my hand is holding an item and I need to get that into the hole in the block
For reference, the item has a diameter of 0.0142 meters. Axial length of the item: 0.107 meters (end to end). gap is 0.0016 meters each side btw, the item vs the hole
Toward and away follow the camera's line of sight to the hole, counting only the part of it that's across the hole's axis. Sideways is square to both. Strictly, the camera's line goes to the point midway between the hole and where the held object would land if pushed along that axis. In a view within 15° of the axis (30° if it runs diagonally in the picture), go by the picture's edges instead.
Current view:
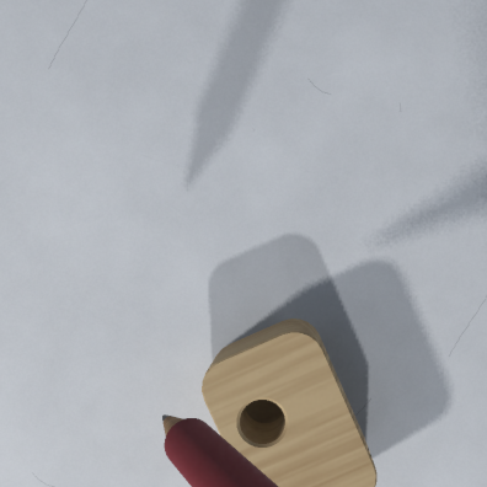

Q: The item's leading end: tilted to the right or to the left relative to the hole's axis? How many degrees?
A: 23° left
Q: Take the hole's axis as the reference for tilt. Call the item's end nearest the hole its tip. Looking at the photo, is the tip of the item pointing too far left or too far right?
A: It's pointing too far left.
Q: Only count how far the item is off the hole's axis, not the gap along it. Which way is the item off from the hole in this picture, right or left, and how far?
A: Left, 32.1 mm
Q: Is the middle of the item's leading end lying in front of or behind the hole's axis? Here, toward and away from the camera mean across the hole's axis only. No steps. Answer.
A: in front
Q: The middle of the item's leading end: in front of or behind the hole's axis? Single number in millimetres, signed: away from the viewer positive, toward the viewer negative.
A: -1.6
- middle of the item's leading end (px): (164, 416)
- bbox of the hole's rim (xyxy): [239, 400, 285, 444]
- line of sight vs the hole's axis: 16°
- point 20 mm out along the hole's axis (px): (260, 438)
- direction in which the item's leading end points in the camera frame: [-0.44, -0.12, 0.89]
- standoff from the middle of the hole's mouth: 40.6 mm
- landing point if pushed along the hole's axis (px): (184, 388)
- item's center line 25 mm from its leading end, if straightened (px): (148, 440)
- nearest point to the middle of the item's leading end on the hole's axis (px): (257, 457)
